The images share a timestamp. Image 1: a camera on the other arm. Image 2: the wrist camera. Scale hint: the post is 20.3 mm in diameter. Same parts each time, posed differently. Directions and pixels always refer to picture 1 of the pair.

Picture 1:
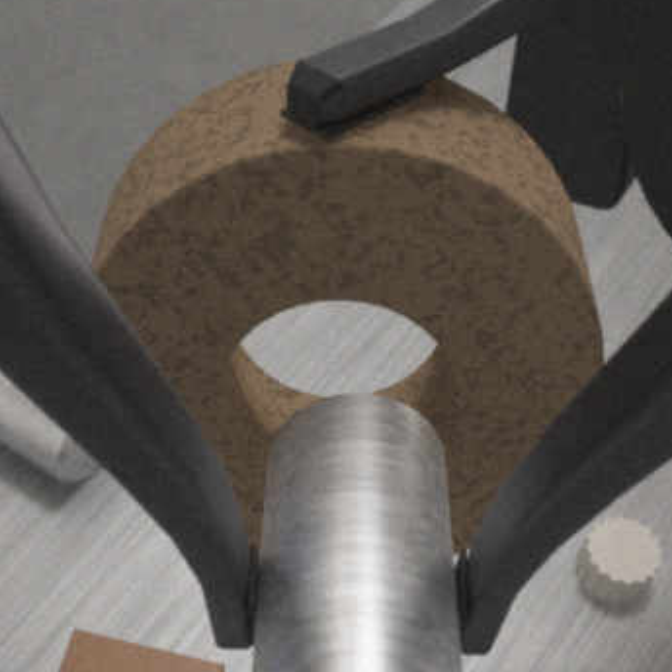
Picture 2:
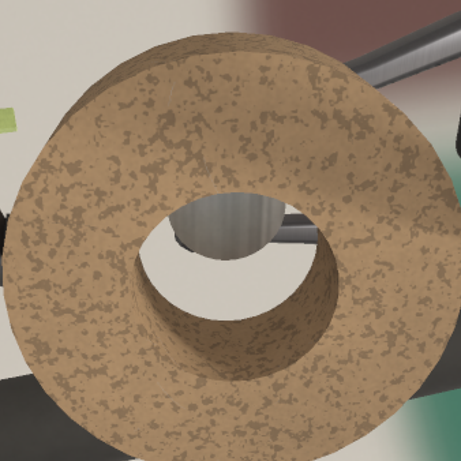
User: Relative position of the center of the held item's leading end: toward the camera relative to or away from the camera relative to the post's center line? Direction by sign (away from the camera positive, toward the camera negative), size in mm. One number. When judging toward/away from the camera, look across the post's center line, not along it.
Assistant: 0

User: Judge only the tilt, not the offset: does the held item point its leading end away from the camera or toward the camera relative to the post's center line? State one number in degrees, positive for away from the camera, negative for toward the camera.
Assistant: 1

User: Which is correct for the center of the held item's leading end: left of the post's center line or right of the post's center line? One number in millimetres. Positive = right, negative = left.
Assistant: -2

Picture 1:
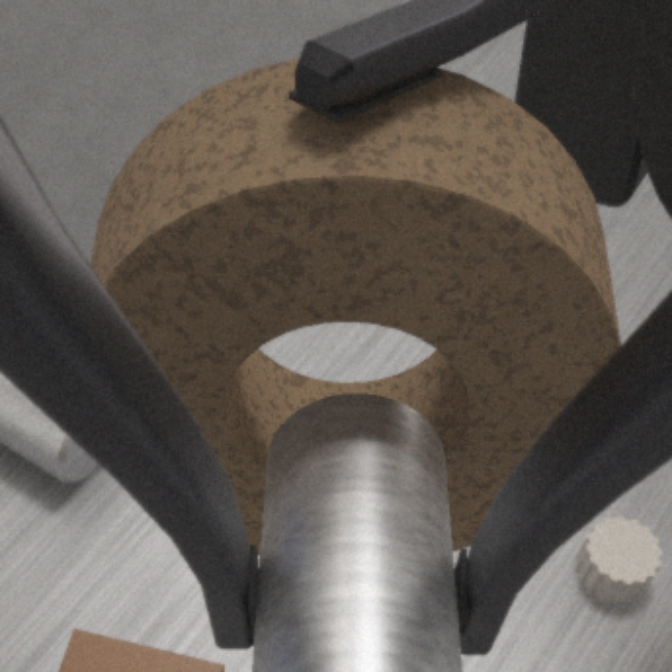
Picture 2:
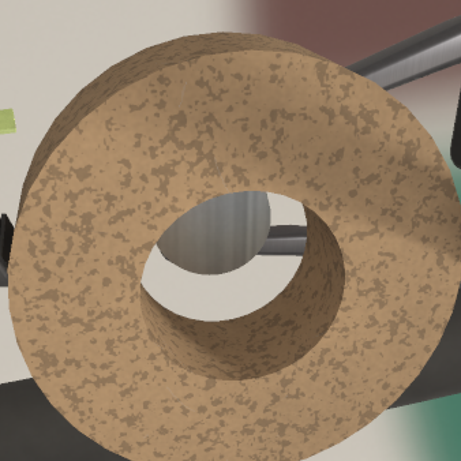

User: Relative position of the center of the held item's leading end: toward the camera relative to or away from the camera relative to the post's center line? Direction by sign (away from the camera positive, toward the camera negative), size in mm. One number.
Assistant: -2

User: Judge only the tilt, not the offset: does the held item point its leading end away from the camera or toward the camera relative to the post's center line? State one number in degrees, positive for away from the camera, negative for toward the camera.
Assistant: 9

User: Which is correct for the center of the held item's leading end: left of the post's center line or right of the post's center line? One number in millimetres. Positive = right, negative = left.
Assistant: -1
